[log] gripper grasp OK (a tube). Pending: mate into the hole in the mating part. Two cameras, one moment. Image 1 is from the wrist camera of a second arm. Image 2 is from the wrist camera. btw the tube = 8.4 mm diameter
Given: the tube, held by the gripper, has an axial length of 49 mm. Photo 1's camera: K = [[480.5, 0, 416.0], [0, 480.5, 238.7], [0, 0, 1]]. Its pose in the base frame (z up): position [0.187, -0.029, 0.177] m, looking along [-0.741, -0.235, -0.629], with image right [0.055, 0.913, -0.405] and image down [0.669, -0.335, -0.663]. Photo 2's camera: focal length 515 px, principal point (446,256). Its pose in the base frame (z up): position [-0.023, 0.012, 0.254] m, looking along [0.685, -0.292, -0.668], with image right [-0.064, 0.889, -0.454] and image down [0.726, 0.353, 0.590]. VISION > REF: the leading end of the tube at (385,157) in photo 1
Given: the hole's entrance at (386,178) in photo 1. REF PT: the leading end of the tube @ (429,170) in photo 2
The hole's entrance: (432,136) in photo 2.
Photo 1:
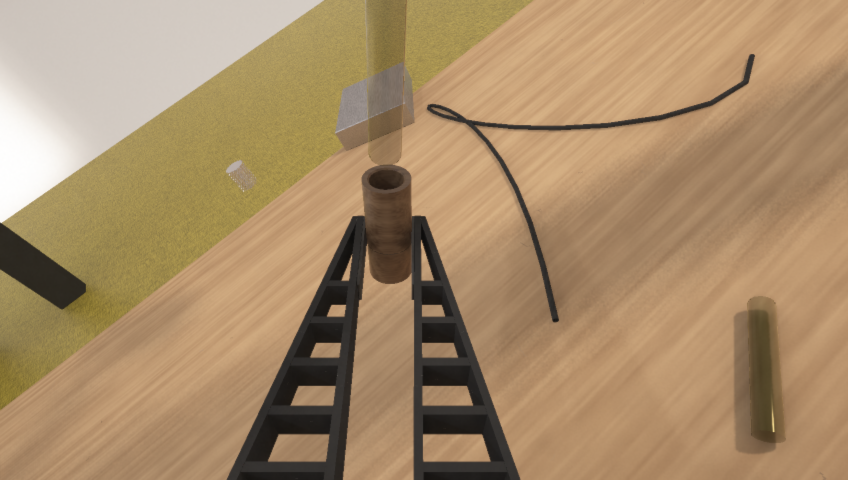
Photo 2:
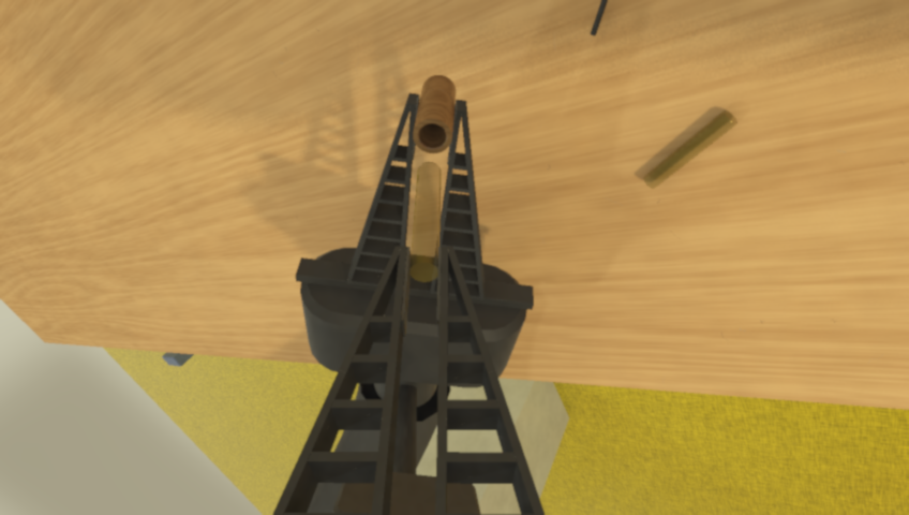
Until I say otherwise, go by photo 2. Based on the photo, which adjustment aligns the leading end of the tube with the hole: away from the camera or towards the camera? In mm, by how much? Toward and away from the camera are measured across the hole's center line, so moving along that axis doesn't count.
Towards, 7 mm
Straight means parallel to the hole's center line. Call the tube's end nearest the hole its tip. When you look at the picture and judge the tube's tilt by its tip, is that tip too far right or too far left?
The tip is too far left.
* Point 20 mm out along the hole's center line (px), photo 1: (383,113)
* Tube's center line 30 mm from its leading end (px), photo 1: (385,40)
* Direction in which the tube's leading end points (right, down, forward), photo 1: [-0.05, 0.71, 0.70]
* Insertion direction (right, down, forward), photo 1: [0.00, 0.74, 0.67]
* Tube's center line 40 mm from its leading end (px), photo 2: (425,250)
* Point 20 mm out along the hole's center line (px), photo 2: (428,167)
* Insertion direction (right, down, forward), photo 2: [0.05, -0.68, 0.73]
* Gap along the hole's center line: 11 mm
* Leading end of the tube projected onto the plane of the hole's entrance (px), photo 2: (431,153)
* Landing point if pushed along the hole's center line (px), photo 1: (386,193)
